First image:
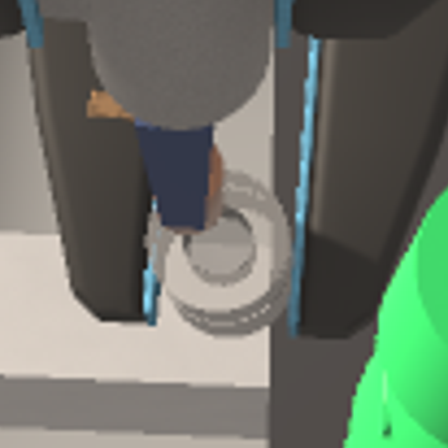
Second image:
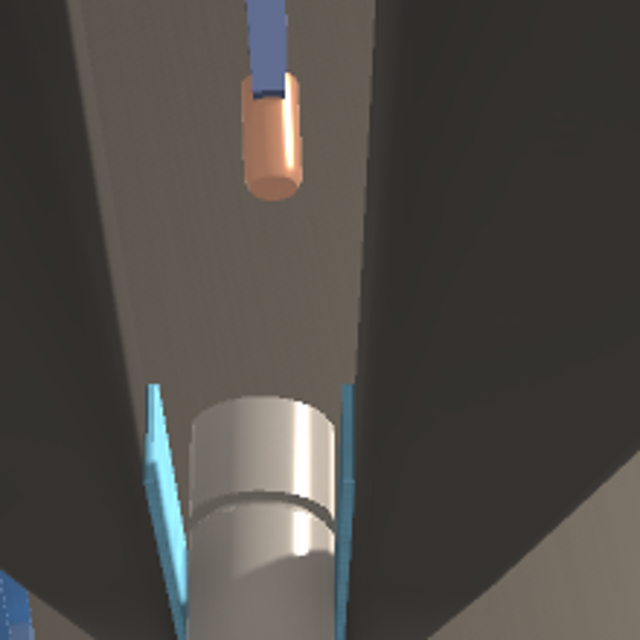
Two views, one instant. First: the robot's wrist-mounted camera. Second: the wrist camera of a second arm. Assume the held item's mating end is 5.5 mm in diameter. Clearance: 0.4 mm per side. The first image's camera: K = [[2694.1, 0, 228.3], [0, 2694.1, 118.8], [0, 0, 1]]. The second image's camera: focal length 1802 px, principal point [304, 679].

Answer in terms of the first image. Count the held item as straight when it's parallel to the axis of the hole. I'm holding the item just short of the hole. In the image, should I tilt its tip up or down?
Up
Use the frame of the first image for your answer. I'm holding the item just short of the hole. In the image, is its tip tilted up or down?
Down
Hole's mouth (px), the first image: [218, 239]
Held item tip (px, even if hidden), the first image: [189, 204]
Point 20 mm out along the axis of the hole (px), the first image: [205, 204]
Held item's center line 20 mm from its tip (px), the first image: [185, 135]
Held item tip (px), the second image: [273, 188]
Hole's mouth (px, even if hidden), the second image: [262, 432]
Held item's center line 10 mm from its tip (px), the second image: [269, 95]
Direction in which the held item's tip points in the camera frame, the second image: [0.04, 0.96, -0.26]
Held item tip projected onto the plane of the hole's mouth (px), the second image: [271, 438]
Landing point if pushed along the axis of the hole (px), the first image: [207, 251]
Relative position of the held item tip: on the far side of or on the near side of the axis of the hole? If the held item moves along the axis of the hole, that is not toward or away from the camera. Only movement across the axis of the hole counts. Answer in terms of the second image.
Far side
